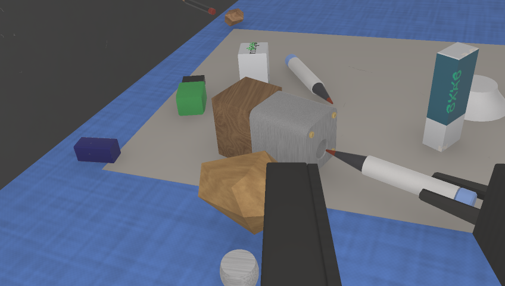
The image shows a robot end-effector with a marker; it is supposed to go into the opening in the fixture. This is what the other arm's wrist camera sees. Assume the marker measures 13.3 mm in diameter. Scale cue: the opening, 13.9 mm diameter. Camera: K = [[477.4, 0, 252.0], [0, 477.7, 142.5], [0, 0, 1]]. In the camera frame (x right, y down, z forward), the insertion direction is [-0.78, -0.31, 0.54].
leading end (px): [326, 150]
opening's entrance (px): [322, 149]
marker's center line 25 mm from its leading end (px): [358, 162]
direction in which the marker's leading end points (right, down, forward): [-0.78, -0.31, 0.54]

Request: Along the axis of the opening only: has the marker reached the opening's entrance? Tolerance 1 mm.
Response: no
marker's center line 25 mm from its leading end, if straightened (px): [358, 162]
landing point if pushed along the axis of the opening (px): [322, 149]

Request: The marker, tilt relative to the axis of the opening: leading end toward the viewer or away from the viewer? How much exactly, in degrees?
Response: 0°
